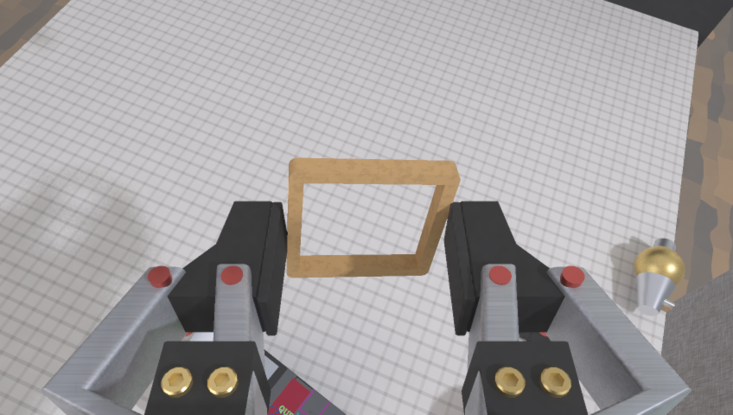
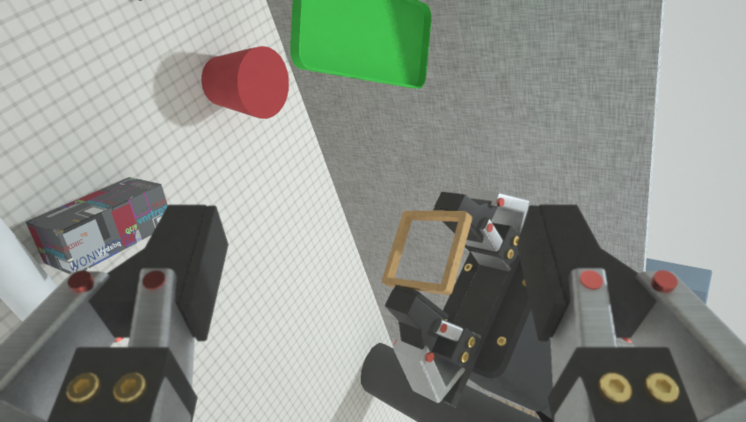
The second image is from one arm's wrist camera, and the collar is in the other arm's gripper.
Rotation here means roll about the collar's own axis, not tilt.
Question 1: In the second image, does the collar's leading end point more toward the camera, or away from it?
Toward
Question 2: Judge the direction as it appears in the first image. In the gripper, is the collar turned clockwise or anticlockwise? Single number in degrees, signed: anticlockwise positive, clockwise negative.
-7
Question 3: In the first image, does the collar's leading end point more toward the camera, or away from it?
Away
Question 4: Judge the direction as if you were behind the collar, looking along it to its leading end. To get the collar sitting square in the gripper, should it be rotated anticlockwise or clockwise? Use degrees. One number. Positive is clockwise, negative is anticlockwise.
-7
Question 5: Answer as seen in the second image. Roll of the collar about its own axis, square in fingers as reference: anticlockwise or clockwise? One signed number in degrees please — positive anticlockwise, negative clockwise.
+7
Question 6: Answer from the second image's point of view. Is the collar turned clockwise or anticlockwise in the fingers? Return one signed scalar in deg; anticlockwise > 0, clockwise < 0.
+7
